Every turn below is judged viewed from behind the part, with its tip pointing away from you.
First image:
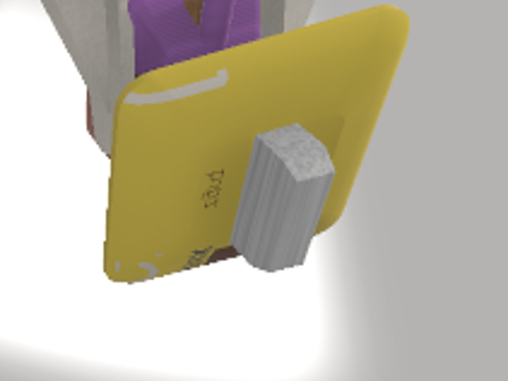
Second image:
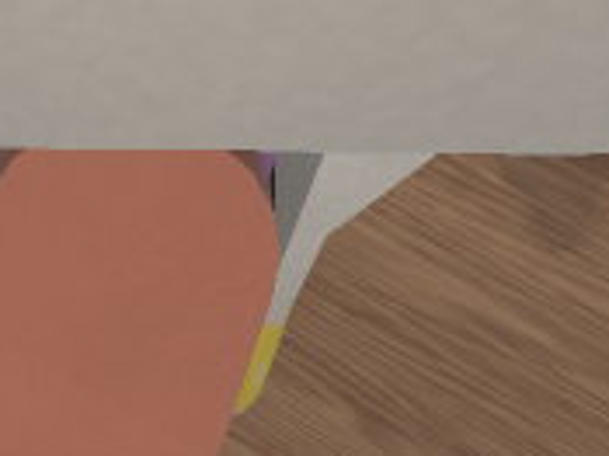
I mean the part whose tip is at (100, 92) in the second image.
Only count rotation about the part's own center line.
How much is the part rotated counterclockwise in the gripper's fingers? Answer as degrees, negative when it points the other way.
-10
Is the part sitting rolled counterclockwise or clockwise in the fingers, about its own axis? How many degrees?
10° clockwise
